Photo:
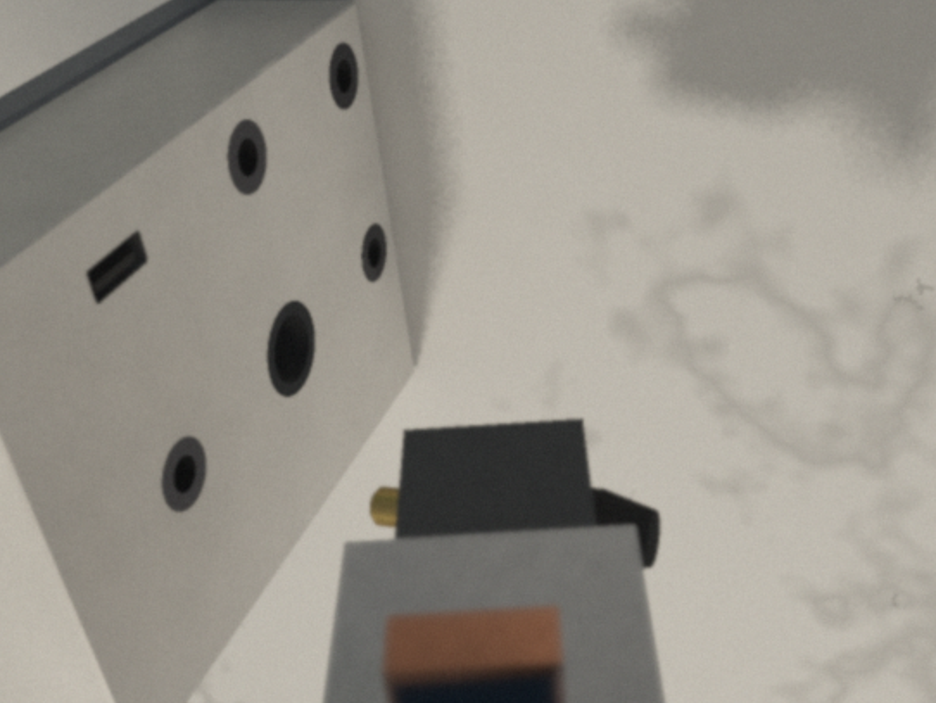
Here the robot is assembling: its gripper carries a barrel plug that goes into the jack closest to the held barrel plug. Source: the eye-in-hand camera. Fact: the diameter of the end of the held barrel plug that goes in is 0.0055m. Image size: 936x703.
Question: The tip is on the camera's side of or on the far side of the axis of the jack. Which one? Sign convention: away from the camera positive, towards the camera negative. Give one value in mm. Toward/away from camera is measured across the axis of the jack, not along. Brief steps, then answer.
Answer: Tip at (375, 505), jack at (184, 474)
Gap along the axis ≈ 36.7 mm
Pushed straight in, it lands at (148, 469)
Its miss has a component of 36.3 px towards the camera
Scale that way ≈ 3.81 px/mm
Offset = 36.3 / 3.81 = 9.5 mm
Answer: -9.5
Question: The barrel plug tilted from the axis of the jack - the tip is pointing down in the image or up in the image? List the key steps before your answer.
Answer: Tip at (375, 505)
30 mm back along its center line: (586, 530)
If it were straight, that would be at (587, 538)
The difference has a component of 7.9 px up in the image
At about 7.81 px/mm, that's 7.9 / 7.81 = 1.0 mm
Its back end leans asin(1.0 / 30) = 2° that way, so its tip points down in the image
Answer: down
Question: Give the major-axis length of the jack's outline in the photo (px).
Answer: 39
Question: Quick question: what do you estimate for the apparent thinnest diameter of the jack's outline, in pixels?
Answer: 22
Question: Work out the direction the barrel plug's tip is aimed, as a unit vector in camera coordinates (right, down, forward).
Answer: [-0.94, -0.08, 0.34]
